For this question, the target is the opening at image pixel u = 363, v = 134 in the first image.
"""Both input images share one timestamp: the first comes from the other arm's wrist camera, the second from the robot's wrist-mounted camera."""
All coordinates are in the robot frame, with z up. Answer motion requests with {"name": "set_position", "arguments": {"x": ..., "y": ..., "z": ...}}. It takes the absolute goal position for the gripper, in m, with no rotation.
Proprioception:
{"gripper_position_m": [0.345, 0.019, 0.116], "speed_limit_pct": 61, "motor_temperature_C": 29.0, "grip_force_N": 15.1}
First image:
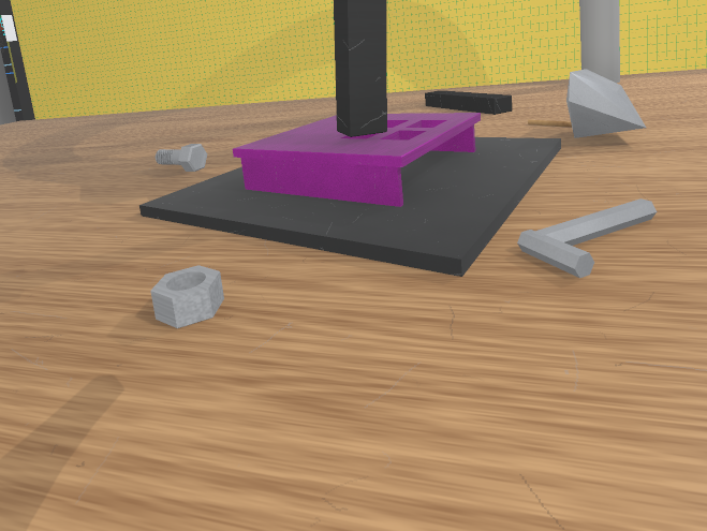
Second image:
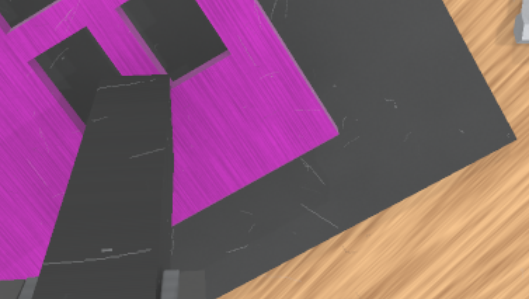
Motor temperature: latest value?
29.0 C
